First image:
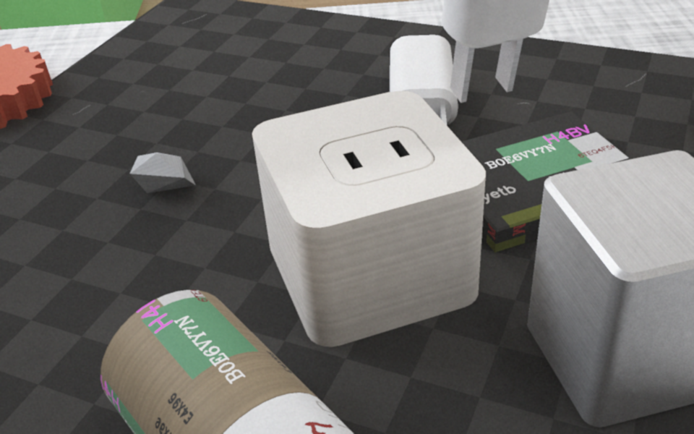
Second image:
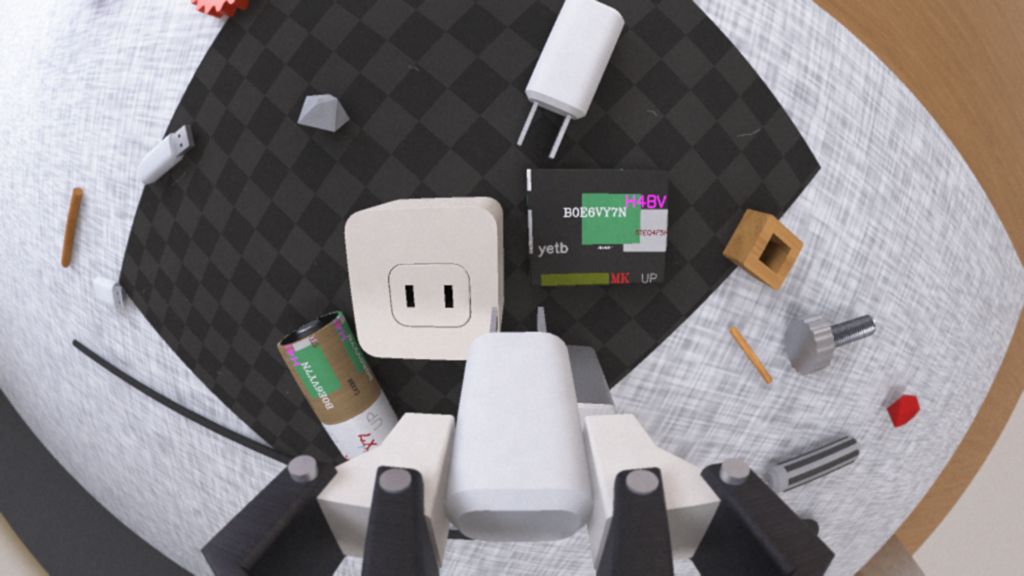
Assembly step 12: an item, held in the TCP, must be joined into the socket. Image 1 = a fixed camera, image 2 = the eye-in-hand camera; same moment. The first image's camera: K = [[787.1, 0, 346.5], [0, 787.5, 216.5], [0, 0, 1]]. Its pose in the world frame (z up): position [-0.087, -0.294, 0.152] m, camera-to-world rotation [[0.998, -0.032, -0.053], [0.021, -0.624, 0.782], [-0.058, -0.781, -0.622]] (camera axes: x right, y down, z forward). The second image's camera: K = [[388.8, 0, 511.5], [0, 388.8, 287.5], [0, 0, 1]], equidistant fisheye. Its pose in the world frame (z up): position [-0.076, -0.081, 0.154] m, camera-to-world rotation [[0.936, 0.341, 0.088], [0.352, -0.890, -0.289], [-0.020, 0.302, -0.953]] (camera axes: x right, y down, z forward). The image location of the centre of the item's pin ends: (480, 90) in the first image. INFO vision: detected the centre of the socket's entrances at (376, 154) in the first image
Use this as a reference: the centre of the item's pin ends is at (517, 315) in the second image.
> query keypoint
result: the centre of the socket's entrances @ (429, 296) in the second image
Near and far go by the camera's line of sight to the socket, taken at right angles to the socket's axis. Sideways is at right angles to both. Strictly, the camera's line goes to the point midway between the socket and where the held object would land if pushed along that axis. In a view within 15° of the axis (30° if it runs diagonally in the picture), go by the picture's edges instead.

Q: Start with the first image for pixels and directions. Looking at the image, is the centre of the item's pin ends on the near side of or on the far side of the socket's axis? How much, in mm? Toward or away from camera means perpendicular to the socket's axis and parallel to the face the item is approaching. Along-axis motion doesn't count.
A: 10.3 mm to the far side
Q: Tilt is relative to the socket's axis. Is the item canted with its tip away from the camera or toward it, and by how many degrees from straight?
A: Tip away from the camera, 9°
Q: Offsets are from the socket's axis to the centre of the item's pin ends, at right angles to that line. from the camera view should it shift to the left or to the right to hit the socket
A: to the left
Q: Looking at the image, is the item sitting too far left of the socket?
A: No
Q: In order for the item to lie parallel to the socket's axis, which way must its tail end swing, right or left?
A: left
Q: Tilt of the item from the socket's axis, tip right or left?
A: left
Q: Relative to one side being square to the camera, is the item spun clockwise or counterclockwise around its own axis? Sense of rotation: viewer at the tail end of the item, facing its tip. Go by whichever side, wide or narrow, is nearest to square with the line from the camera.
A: counterclockwise
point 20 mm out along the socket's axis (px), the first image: (373, 84)
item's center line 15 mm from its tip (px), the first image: (489, 40)
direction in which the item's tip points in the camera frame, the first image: [-0.01, 0.68, 0.74]
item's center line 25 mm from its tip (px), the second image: (518, 373)
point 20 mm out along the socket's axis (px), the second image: (413, 320)
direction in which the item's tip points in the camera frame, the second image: [0.01, -0.46, 0.89]
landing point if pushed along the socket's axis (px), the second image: (517, 301)
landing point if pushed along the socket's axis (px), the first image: (478, 132)
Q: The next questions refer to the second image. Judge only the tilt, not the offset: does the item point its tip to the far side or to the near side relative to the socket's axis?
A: near side
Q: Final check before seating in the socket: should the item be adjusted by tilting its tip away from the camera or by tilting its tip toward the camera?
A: It should be adjusted by tilting its tip 9° away from the camera.
